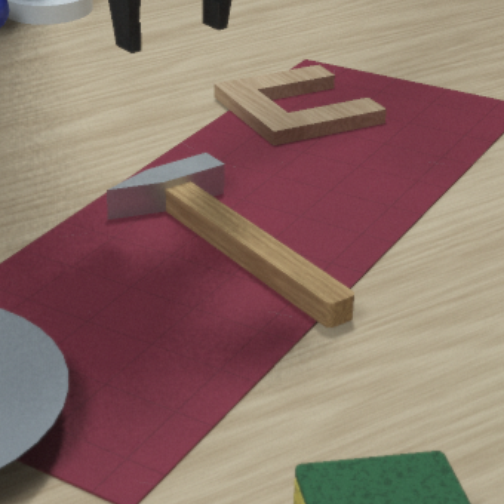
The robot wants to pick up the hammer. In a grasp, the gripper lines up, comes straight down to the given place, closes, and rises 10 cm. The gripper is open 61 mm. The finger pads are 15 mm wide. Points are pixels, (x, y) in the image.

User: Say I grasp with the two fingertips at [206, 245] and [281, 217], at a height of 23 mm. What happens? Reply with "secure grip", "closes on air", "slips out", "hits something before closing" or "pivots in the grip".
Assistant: closes on air
